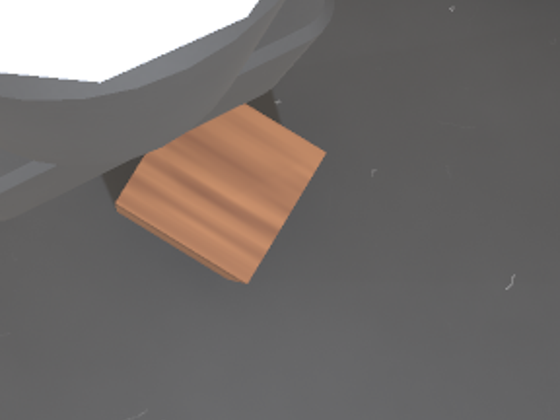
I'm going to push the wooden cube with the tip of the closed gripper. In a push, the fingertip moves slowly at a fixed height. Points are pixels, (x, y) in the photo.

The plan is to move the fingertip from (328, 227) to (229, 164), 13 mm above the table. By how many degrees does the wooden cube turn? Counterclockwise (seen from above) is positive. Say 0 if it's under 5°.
41
